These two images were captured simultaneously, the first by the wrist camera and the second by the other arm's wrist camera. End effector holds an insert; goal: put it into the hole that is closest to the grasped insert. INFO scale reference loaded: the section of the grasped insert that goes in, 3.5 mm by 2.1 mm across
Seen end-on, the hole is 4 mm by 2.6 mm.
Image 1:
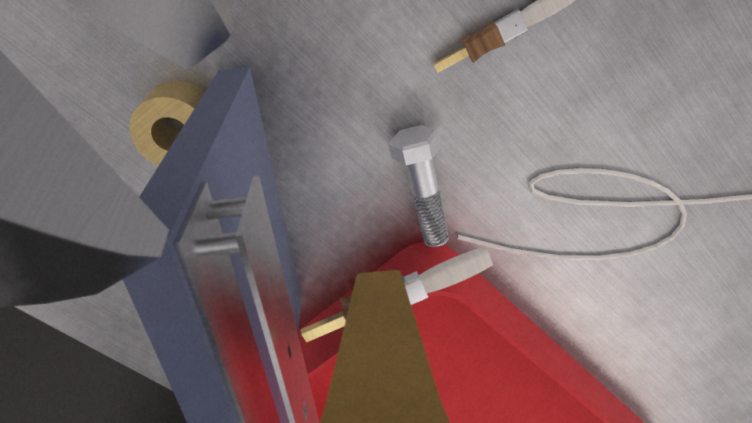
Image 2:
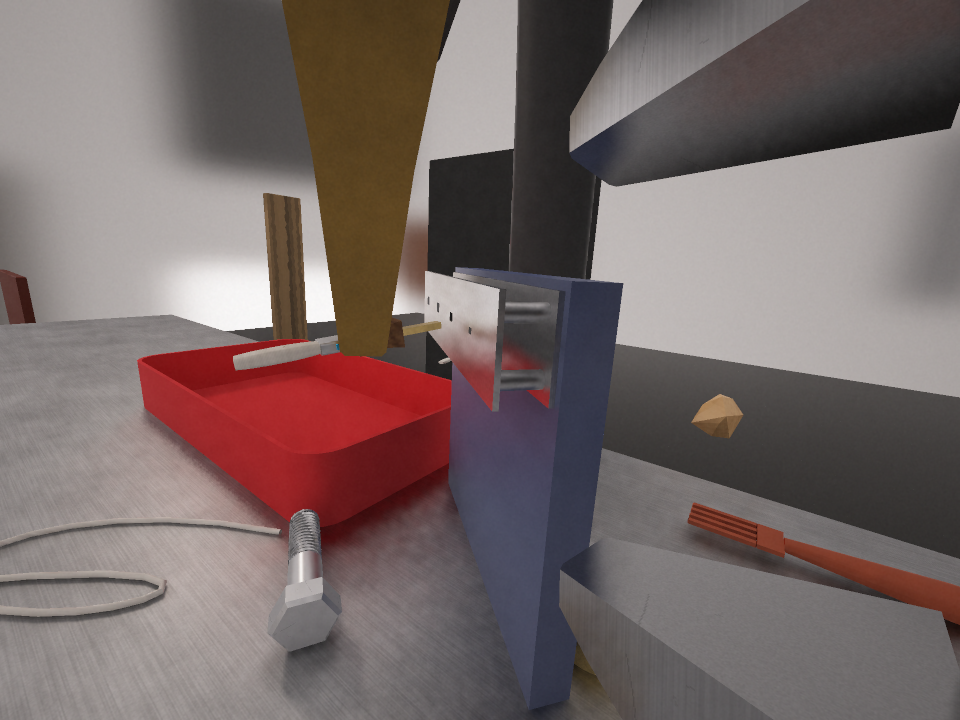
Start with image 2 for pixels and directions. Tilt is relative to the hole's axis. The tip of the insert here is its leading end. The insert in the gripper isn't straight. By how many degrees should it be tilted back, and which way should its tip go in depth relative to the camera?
15°, tip toward the camera
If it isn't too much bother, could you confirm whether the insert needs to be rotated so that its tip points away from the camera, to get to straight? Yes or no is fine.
No
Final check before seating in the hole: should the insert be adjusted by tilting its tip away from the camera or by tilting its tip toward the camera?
It should be adjusted by tilting its tip 15° toward the camera.
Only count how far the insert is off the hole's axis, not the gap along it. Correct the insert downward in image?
No
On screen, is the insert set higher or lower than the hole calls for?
lower
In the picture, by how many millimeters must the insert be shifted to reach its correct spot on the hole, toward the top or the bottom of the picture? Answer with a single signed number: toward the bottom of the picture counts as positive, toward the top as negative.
-2.5 mm
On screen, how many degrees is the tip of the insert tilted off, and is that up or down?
10°, up
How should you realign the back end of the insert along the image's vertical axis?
Tilt it up
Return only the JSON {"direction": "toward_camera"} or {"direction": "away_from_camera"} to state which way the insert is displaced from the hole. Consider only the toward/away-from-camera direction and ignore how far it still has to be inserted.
{"direction": "toward_camera"}
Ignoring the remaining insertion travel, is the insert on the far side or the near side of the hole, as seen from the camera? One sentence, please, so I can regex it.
It is on the near side.
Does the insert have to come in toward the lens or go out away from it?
out
